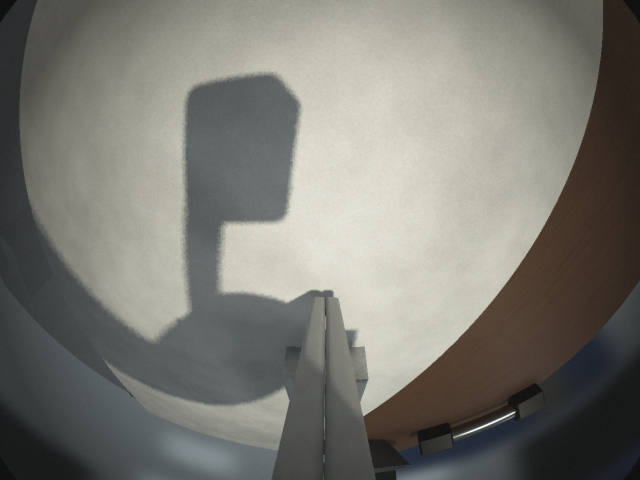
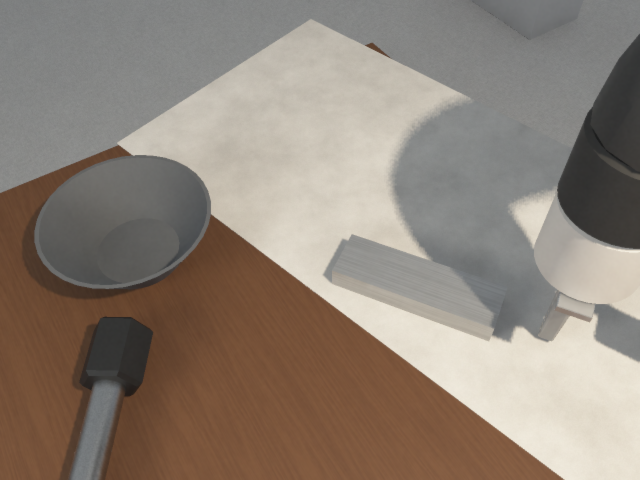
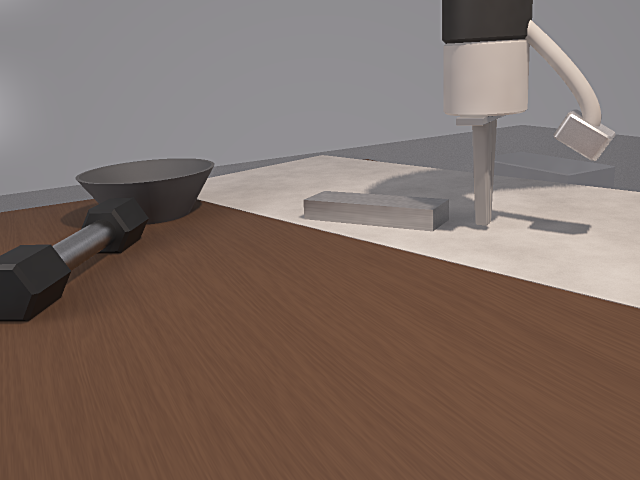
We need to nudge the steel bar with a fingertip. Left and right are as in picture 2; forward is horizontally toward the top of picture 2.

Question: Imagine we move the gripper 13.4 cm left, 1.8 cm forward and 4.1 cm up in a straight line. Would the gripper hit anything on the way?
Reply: Yes
